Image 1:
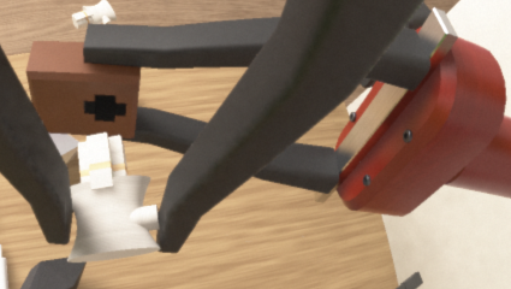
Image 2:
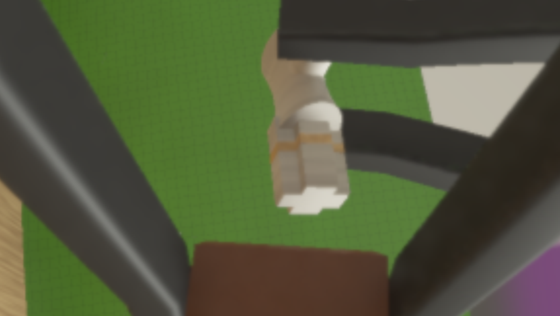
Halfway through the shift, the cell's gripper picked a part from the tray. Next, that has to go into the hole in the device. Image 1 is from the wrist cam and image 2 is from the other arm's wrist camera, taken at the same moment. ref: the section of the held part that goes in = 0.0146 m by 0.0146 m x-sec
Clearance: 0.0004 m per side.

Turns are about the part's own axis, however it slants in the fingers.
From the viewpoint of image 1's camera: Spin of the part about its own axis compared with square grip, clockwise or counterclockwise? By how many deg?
Counterclockwise, 11.8°
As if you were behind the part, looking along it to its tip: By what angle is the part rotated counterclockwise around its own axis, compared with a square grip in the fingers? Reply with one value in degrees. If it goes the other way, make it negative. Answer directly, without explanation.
11.8
